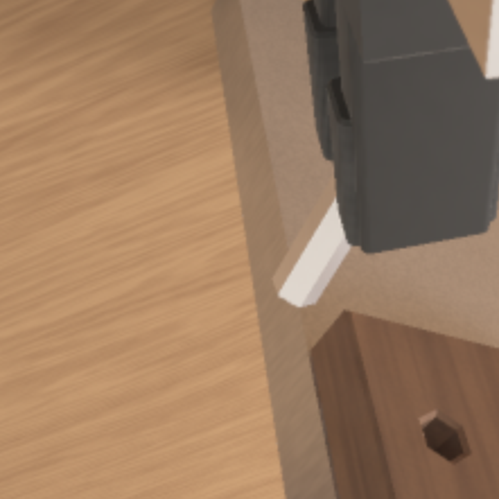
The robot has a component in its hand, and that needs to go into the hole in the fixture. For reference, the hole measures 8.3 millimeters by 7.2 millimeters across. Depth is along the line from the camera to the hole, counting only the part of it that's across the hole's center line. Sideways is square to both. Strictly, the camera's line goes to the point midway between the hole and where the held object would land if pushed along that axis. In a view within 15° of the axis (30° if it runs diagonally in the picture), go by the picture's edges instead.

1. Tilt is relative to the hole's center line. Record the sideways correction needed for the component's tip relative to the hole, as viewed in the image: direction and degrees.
Left, 6°
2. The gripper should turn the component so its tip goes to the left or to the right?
So the tip goes to the left.
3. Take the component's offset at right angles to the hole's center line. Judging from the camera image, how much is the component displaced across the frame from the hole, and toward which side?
32 mm toward the left
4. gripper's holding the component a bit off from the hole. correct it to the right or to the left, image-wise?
to the right
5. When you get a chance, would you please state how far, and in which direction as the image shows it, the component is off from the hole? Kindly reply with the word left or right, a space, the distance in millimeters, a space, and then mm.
left 32 mm
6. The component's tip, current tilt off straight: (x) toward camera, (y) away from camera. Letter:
x
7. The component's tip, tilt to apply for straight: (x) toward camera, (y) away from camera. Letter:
y
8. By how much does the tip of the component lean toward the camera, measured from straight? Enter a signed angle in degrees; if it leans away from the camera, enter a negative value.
7°
